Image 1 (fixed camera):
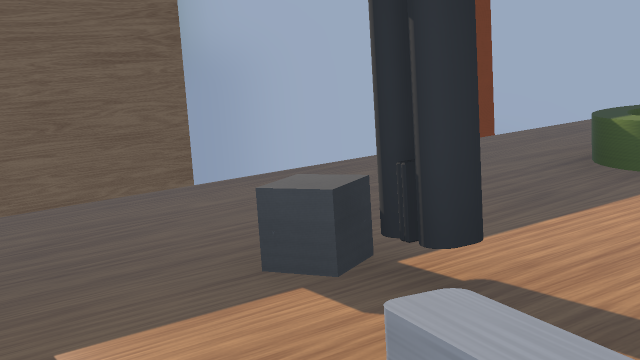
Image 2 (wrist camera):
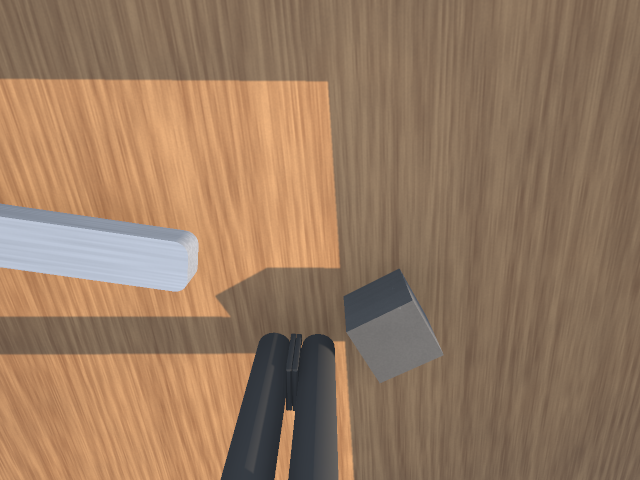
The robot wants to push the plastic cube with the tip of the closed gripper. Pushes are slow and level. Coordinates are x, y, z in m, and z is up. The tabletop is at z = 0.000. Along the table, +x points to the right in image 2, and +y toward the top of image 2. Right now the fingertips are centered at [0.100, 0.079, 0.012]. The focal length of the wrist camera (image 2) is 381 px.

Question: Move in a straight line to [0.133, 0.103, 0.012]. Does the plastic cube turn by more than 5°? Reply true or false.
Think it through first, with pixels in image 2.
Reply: The push goes from [296, 352] to [381, 302].
In image 2, it goes mostly right.
The center of mass is at [390, 323].
The push's line passes above the center of mass.
Pushing right, above the center of mass, turns it clockwise.
Answer: true

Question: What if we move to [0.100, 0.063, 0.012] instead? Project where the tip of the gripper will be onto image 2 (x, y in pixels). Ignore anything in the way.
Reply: [297, 384]
